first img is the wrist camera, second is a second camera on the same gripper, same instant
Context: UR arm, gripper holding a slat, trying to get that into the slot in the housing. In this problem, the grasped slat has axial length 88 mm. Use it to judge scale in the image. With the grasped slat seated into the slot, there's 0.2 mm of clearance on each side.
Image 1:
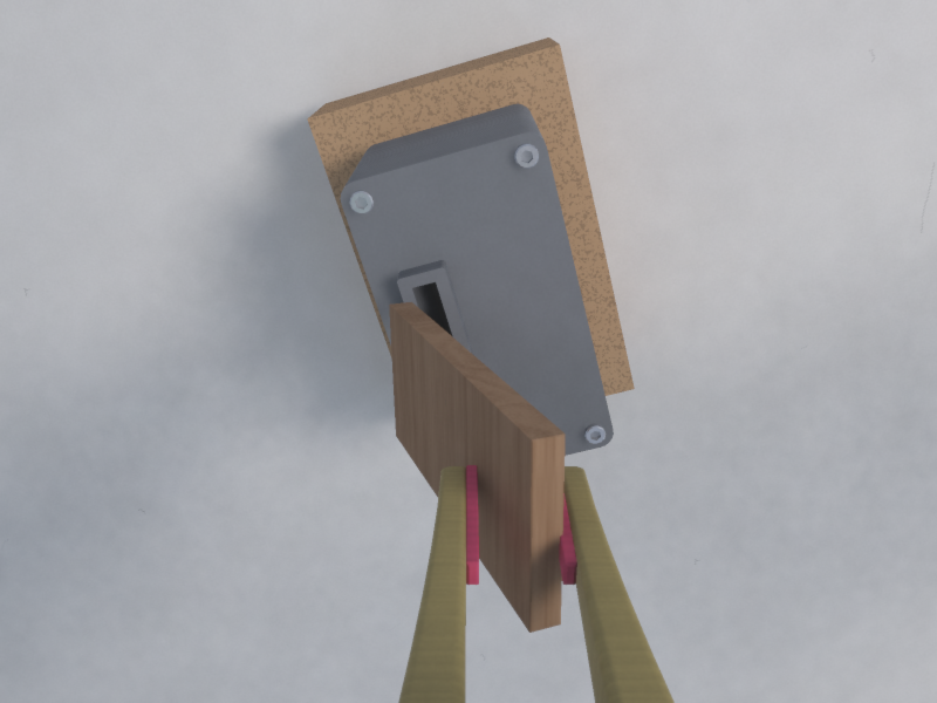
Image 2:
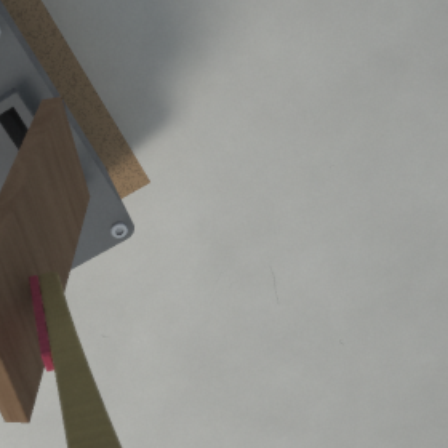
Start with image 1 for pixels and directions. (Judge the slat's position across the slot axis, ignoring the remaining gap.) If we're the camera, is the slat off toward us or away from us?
away from us
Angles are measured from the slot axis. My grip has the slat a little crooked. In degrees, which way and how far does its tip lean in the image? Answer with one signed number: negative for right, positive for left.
19°
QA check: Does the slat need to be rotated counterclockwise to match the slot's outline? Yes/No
Yes
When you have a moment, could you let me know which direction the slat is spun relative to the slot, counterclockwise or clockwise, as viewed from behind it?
Clockwise
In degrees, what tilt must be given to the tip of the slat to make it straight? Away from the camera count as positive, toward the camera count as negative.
-9°
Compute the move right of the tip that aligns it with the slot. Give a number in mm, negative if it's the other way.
10.0
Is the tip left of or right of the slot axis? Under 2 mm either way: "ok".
left
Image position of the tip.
(403, 370)
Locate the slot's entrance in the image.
(443, 347)
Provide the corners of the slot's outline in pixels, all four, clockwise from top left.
(412, 288), (435, 281), (473, 402), (451, 407)
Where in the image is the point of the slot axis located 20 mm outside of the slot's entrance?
(441, 380)
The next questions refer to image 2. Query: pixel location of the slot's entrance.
(34, 156)
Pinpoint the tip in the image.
(67, 149)
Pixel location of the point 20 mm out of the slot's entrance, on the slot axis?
(41, 181)
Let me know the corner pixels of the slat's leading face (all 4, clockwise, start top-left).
(42, 99), (61, 96), (90, 196), (72, 197)
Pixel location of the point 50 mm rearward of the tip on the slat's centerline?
(31, 252)
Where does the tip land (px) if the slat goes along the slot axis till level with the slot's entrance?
(63, 140)
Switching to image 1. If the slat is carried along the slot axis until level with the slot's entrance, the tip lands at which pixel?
(405, 356)
